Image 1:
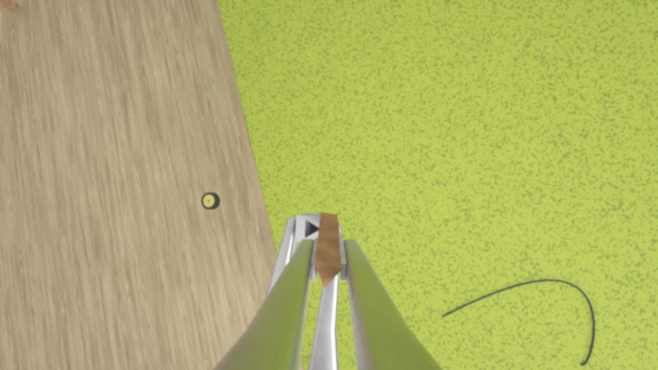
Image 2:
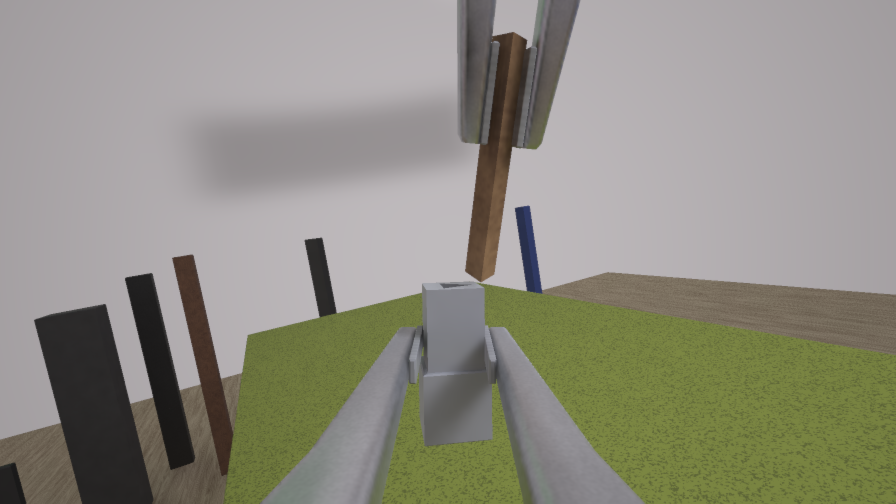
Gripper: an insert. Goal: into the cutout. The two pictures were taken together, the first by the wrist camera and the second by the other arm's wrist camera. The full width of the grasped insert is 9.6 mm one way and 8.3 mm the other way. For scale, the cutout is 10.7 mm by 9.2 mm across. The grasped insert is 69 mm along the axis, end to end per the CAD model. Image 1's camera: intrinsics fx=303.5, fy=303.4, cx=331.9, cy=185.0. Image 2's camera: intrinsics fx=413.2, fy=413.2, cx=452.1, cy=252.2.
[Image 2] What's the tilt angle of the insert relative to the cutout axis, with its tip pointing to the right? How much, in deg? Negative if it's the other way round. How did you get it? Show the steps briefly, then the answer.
Tip at (480,276)
50 mm back along its center line: (501,110)
If it were straight, that would be at (478,116)
The difference has a component of 20.9 px to the right
At about 3.38 px/mm, that's 20.9 / 3.38 = 6.2 mm
Its tail end leans asin(6.2 / 50) = 7° that way, so its tip points to the left
Answer: -7
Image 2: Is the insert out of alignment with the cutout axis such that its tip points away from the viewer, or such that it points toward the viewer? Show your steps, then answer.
If it were straight, the insert would be seen about 83° from end-on
It's seen about 70° from end-on
Its tail end leans 83 - 70 = 13° toward the viewer, so its tip points away from the viewer
Answer: Away
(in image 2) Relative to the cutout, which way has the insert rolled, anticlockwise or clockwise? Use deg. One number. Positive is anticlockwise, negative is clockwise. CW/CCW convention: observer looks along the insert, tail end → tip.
+20
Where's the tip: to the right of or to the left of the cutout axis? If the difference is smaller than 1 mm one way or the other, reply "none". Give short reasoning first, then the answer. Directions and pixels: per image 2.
Tip at (480,276), cutout at (451,285)
Gap along the axis ≈ 1.8 mm
Pushed straight in, it lands at (480,281)
Its miss has a component of 28.5 px to the right
Scale that way ≈ 3.24 px/mm
Offset = 28.5 / 3.24 = 8.8 mm
Answer: Right
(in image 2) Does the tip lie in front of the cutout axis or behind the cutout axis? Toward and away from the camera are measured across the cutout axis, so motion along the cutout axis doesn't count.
Behind
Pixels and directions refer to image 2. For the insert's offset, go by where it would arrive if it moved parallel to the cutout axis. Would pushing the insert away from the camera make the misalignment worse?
Yes
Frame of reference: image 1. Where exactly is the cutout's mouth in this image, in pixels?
(310,228)
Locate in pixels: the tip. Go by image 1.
(328,217)
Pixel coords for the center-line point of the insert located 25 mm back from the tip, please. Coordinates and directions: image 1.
(328,232)
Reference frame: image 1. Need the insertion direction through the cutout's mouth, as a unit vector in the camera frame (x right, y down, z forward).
[0.06, 0.10, 0.99]
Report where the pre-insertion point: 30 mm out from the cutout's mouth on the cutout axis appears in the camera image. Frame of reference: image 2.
(449,184)
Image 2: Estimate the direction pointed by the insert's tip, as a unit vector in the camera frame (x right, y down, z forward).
[-0.10, 0.95, 0.30]
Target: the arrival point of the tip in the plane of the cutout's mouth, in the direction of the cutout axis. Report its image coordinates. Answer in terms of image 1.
(328,217)
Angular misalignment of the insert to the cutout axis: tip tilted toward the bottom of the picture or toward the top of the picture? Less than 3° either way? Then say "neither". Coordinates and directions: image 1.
Up
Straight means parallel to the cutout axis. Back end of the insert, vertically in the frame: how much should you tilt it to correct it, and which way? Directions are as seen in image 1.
15°, up
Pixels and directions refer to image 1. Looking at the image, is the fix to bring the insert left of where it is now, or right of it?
The fix is to bring it left.
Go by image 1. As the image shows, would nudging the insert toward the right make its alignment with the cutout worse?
Yes
